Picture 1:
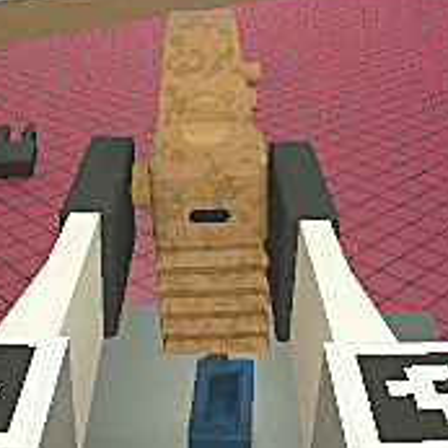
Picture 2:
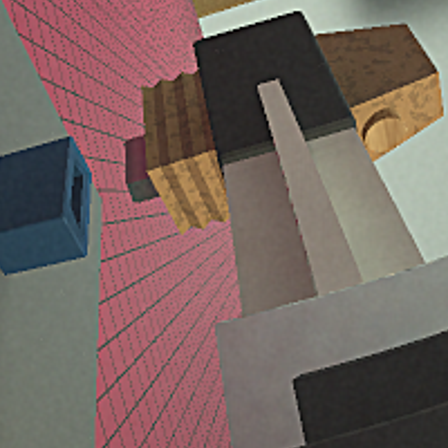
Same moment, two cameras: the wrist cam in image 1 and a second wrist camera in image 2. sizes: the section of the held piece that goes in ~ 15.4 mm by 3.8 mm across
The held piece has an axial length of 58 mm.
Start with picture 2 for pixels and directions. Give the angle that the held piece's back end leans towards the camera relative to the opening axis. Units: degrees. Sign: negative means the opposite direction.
+2
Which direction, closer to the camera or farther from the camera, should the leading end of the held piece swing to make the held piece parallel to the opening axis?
closer
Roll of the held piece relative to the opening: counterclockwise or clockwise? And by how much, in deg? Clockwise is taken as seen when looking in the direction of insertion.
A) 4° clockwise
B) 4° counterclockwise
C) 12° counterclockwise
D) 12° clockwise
B
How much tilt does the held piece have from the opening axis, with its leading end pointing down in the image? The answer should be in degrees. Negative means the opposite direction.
+1
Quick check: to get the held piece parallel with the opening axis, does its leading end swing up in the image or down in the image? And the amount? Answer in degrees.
1° up
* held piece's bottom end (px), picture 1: (216, 343)
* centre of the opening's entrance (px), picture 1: (223, 394)
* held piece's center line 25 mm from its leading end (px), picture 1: (210, 219)
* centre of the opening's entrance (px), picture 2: (79, 193)
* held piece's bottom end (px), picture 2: (128, 168)
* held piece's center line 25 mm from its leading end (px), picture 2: (255, 127)
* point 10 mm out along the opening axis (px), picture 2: (128, 179)
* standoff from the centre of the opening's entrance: 10.5 mm
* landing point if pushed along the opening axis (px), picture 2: (77, 183)
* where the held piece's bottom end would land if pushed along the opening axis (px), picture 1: (216, 389)
